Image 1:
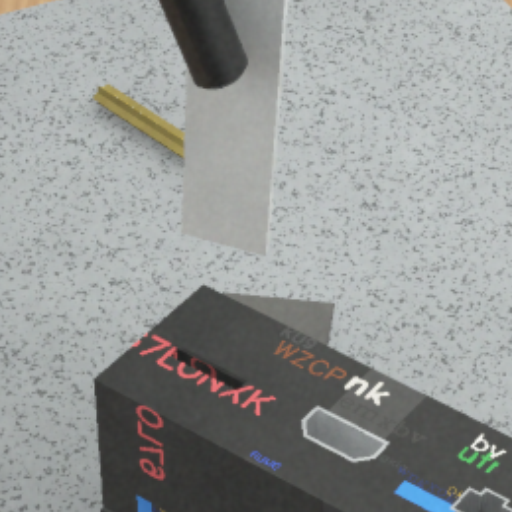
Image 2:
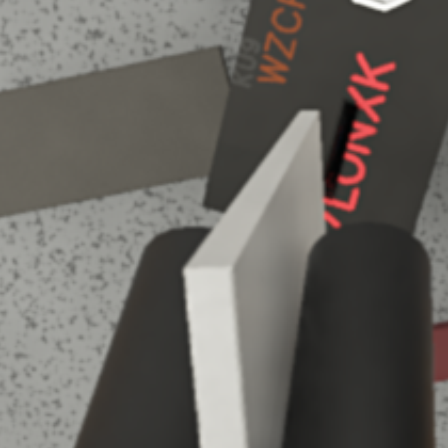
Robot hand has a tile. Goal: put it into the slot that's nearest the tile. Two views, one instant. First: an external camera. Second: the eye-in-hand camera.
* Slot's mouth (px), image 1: x=206, y=367
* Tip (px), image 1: x=225, y=241
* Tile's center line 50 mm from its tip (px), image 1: x=234, y=79
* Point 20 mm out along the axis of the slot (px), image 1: x=205, y=308
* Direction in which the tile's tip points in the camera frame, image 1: [-0.09, 0.65, 0.75]
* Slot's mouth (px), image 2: x=338, y=152
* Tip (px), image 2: x=313, y=175
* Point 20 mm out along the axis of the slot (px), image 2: x=329, y=174
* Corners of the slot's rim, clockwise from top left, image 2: x=344, y=101, x=359, y=105, x=332, y=201, x=317, y=197
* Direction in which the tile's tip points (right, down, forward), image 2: [-0.05, -0.26, 0.96]
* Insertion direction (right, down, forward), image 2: [0.01, -0.33, 0.95]
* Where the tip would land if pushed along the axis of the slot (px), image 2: x=336, y=127
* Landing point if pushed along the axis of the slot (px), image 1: x=226, y=371
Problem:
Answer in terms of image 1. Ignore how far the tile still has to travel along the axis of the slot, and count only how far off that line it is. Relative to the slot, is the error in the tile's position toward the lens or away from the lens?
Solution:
Toward the lens
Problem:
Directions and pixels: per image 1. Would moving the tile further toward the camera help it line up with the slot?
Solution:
No
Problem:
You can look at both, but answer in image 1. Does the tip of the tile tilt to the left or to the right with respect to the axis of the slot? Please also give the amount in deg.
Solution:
Left, 3°
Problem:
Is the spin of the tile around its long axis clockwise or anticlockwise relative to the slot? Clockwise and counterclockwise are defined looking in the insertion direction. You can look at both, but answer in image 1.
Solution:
Anticlockwise
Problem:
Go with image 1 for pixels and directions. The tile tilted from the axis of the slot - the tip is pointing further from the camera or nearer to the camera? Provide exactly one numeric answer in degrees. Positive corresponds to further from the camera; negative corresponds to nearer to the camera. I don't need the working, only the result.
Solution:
4
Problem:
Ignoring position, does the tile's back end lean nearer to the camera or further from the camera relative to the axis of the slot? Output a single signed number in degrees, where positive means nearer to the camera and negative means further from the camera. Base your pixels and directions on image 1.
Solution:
4
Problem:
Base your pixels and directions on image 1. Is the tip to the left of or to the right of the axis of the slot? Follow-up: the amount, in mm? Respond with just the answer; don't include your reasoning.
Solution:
Right, 5 mm
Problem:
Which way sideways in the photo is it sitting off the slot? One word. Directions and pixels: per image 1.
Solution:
right
